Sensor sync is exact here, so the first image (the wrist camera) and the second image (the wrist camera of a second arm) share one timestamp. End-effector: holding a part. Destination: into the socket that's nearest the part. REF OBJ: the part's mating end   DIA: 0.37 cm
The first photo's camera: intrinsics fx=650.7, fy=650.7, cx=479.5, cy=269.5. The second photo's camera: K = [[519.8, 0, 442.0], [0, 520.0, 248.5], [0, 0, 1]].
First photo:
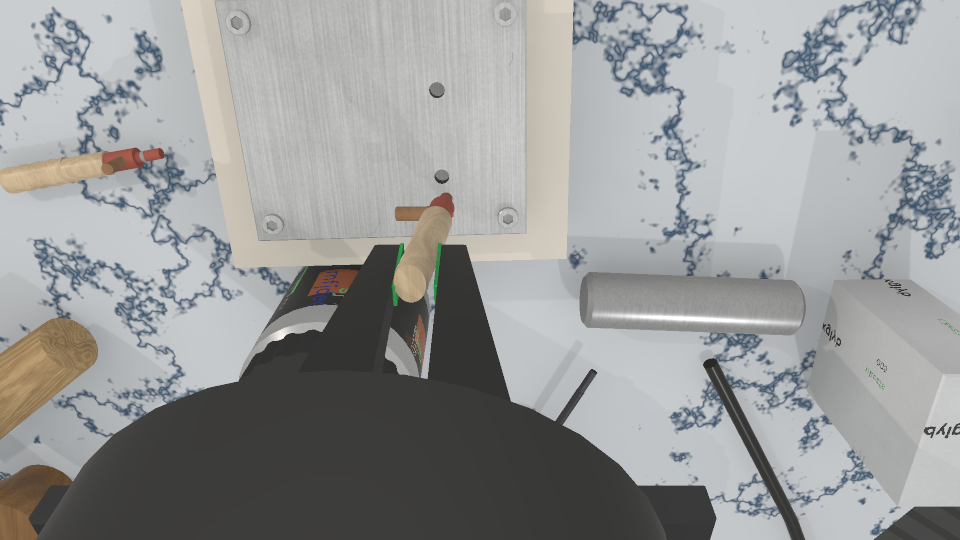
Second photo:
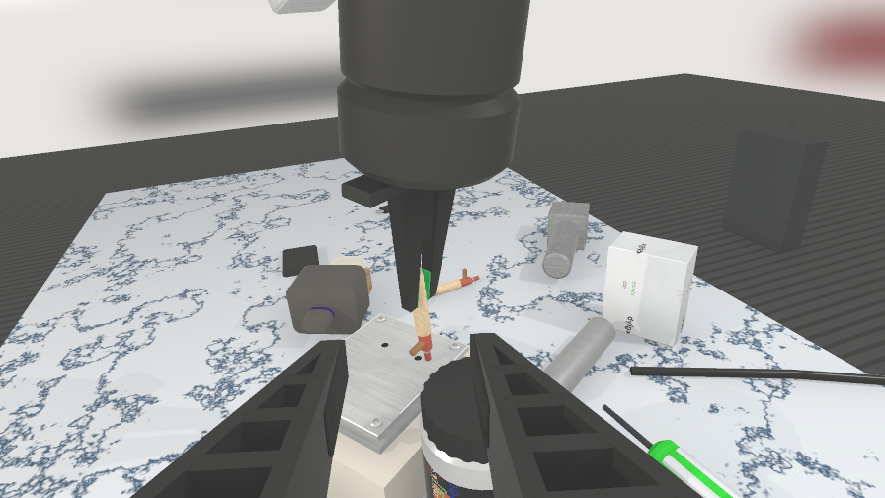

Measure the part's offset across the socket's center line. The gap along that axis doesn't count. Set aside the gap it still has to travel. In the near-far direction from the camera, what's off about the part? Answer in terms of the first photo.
It's too far from the camera.
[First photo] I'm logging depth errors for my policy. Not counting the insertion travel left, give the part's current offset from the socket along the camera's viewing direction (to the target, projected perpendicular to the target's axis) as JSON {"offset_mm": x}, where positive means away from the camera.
{"offset_mm": 5.7}
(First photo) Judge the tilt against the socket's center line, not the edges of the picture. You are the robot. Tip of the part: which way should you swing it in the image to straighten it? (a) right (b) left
b
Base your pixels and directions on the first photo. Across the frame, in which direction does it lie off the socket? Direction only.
right
